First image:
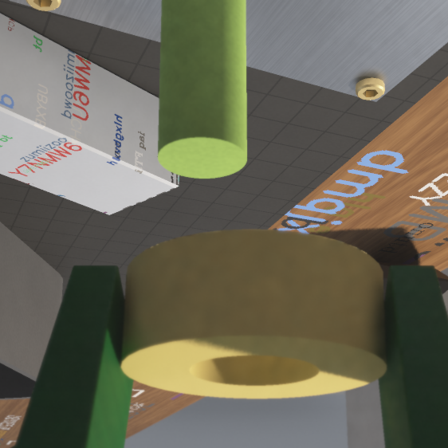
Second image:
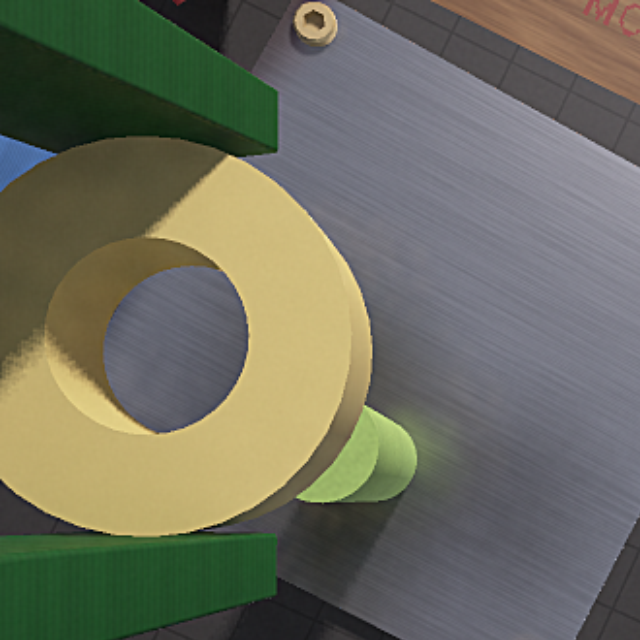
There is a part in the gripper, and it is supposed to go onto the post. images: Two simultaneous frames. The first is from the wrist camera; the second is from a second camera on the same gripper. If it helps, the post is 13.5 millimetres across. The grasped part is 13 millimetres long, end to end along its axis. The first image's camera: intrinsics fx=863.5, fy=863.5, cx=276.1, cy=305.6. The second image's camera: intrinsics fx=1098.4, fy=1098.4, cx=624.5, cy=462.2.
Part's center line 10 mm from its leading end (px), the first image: [254, 349]
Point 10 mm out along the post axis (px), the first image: [202, 220]
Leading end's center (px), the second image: [193, 352]
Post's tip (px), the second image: [320, 445]
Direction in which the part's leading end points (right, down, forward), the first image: [0.00, -0.95, 0.31]
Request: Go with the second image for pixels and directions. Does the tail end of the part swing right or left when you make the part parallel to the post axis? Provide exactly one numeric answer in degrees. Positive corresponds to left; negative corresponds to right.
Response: -1
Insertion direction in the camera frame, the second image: [-0.10, 0.03, 0.99]
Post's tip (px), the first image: [202, 159]
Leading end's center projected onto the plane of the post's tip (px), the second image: [249, 377]
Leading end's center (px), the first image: [255, 277]
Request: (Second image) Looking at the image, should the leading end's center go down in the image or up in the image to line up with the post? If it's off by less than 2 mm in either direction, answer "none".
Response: Down
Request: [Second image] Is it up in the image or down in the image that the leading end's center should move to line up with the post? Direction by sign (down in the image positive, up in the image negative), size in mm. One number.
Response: 7.9
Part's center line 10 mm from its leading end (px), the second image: [158, 340]
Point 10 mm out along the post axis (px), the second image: [303, 441]
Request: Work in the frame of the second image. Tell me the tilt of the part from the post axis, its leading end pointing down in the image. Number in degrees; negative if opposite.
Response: -1
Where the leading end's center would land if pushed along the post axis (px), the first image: [253, 131]
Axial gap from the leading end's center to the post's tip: 22.1 mm
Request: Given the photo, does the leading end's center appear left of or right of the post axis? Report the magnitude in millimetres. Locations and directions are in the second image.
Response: 8.3 mm left
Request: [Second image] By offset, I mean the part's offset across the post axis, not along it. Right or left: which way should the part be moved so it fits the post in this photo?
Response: right
